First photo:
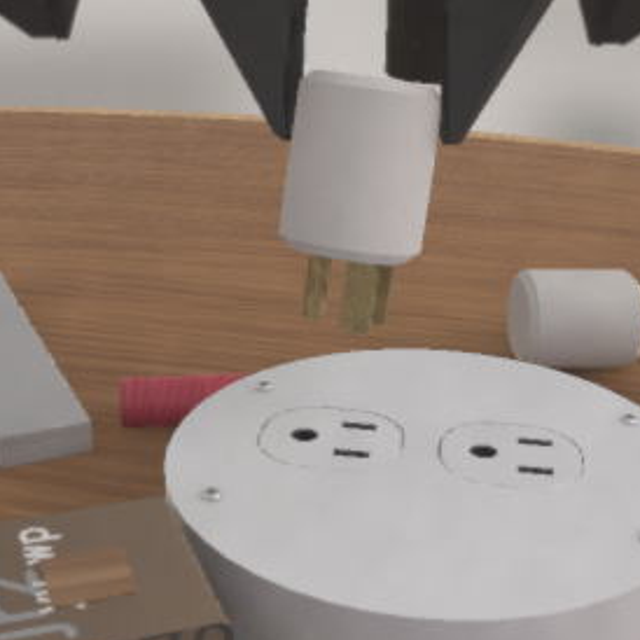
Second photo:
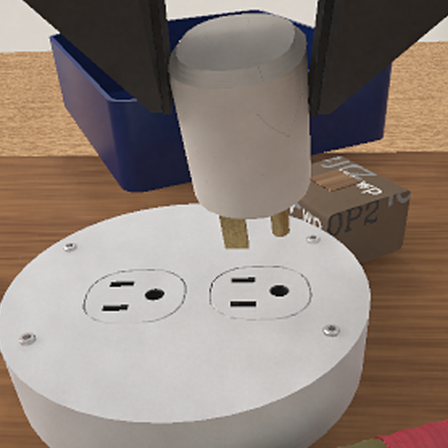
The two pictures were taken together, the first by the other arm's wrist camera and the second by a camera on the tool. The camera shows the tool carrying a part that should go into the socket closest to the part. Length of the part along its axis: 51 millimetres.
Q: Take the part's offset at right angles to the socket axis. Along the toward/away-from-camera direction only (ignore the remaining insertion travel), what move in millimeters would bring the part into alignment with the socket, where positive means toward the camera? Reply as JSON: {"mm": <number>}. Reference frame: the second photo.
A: {"mm": -5.8}
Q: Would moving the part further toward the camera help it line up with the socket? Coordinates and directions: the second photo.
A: No
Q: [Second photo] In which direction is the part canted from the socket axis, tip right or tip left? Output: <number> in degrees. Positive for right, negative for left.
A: 4.7
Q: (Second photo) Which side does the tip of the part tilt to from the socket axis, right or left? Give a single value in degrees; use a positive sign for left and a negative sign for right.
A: -4.7
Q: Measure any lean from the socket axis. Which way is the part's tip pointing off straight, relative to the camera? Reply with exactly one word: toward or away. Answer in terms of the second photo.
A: away
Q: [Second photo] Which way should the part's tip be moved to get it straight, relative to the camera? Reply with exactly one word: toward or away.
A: toward
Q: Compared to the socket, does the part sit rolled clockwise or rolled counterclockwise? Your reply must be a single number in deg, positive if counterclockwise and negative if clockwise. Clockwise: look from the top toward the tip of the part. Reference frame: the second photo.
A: -9.8
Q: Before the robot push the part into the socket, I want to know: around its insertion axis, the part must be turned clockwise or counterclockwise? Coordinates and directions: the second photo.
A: Counterclockwise
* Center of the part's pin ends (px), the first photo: (338, 323)
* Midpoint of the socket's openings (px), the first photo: (331, 437)
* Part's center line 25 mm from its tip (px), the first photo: (355, 205)
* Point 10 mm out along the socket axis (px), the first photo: (332, 394)
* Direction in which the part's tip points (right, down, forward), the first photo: [-0.14, 0.95, 0.28]
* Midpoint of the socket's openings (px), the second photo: (260, 291)
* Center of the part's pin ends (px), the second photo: (259, 232)
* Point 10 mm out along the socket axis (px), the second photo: (259, 263)
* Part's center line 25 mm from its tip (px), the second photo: (249, 152)
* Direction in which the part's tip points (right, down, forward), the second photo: [0.12, 0.65, 0.75]
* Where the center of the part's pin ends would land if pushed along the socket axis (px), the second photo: (260, 302)
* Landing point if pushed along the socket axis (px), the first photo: (335, 425)
